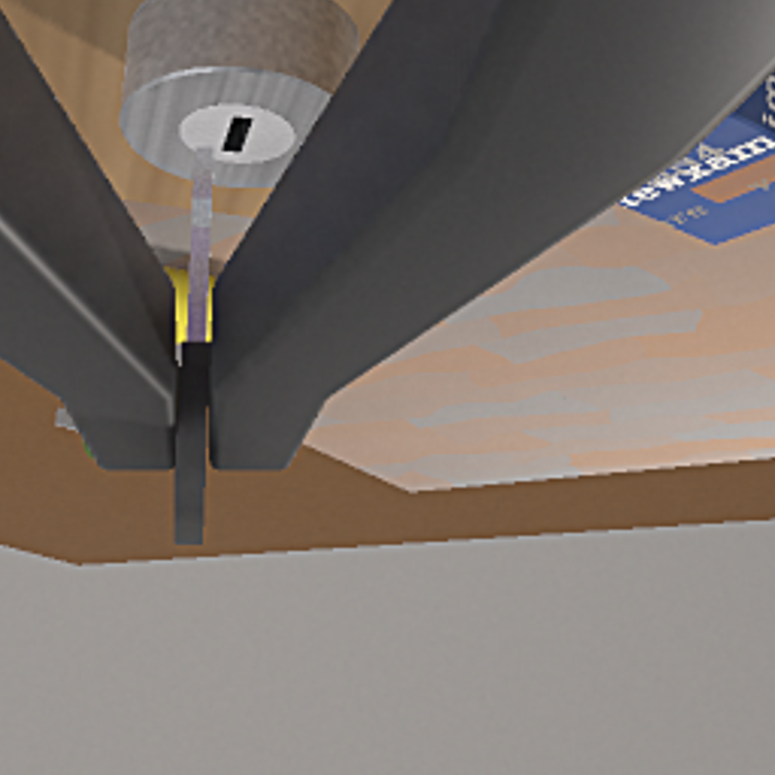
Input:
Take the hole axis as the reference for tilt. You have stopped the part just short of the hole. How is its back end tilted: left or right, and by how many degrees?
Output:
Right, 2°

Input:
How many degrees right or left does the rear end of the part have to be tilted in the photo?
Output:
2° left.

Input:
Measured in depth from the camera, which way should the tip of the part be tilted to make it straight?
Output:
Toward the camera

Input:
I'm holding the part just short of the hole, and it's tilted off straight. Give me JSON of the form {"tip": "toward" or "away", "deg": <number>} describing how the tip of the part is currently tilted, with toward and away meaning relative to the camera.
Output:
{"tip": "away", "deg": 2}

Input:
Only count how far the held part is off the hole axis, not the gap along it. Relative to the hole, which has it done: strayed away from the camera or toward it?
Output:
toward

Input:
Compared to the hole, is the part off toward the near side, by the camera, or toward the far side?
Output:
Toward the near side, 4.1 mm.

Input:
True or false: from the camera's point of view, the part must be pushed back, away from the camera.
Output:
True

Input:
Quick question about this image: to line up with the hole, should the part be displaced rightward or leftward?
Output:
It should be displaced rightward.

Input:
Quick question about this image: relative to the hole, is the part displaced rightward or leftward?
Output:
It's displaced leftward.

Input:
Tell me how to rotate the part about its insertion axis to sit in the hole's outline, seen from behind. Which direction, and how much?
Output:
Clockwise, 8 degrees

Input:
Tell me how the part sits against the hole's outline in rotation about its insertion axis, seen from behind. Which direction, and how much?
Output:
Counterclockwise, 8 degrees

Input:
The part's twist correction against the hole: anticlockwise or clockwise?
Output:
The twist correction is clockwise.
